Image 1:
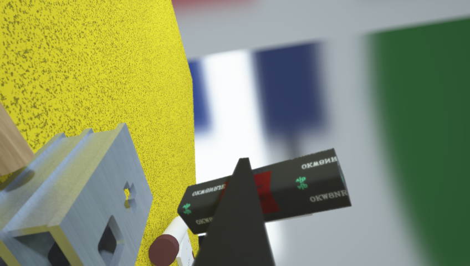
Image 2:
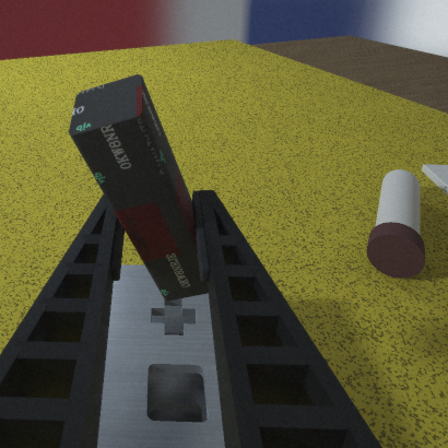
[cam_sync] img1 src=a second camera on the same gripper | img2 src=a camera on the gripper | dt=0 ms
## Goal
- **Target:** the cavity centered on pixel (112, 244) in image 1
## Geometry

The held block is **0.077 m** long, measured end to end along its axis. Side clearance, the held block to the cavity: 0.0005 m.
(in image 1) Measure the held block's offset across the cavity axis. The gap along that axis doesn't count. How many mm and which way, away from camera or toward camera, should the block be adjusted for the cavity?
16.6 mm toward the camera.

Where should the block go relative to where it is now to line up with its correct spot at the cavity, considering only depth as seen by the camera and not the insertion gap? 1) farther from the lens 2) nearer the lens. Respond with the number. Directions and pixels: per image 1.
2

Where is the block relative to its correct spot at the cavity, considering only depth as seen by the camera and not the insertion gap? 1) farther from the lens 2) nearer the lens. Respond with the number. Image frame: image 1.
1

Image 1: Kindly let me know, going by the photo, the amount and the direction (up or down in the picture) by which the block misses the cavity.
Up, 10.0 mm

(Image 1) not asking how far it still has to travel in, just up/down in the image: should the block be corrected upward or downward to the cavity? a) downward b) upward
a

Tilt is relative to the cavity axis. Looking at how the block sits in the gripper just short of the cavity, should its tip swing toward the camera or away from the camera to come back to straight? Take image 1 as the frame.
Its tip should swing 23.4° toward the camera.

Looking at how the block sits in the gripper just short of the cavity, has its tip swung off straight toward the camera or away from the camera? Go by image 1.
Its tip has swung 23.4° away from the camera.
